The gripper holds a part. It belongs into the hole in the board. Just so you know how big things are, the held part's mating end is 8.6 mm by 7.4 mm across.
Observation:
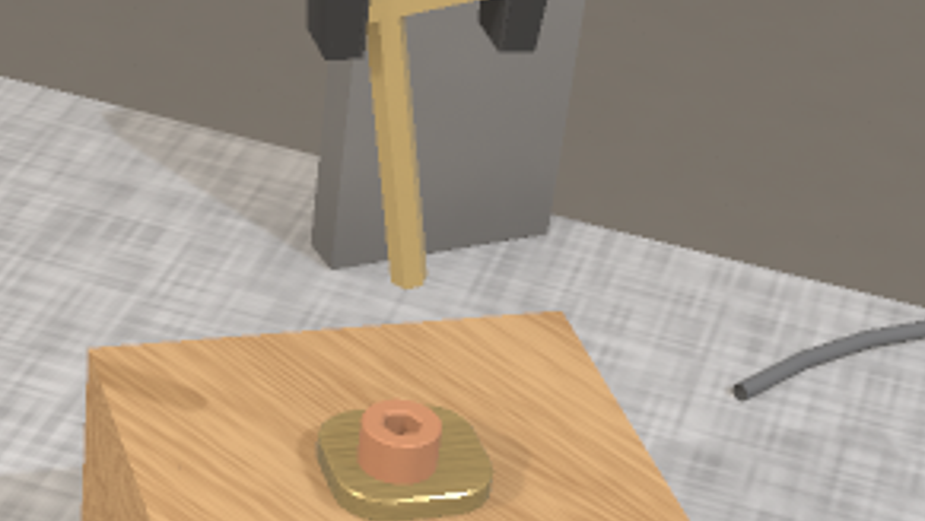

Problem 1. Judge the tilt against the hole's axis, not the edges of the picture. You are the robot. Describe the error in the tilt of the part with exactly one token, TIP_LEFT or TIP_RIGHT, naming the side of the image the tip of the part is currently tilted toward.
TIP_RIGHT
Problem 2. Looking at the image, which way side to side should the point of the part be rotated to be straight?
Left
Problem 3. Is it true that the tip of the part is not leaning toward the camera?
Yes
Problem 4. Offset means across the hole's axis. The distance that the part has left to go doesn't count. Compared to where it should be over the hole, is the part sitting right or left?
left
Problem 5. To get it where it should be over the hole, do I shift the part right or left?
right
